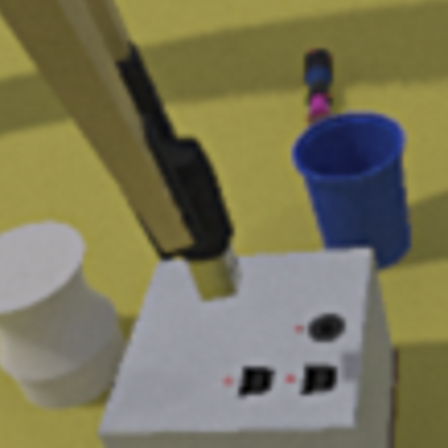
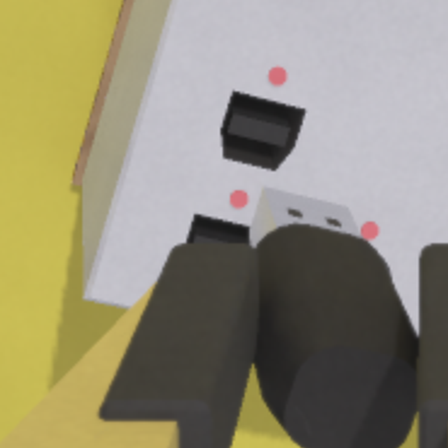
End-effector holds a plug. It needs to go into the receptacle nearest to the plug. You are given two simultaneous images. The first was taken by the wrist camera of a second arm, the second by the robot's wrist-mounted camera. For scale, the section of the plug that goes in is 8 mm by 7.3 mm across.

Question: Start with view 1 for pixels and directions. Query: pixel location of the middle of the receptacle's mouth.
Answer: (256, 381)
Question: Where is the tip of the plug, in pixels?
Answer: (222, 286)
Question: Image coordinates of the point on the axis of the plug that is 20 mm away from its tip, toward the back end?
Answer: (195, 211)
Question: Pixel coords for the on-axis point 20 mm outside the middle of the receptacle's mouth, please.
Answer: (234, 320)
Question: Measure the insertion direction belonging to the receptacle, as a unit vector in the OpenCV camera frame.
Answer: [0.18, 0.76, 0.63]
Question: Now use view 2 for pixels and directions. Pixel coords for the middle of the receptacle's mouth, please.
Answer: (259, 132)
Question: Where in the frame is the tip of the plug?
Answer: (293, 232)
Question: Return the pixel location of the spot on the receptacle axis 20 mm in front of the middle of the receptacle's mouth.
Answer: (280, 195)
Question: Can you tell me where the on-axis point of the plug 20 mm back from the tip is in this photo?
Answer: (325, 323)
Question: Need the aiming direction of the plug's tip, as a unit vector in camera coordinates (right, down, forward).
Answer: [-0.20, -0.29, 0.94]
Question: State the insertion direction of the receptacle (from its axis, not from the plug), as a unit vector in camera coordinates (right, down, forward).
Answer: [-0.20, -0.29, 0.94]
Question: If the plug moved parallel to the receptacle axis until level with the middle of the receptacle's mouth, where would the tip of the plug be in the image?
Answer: (259, 132)
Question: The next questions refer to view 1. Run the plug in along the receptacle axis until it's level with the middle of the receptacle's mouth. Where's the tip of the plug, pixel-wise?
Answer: (256, 380)
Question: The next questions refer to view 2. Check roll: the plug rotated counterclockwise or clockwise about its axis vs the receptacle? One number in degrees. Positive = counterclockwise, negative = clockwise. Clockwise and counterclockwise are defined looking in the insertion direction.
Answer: 0
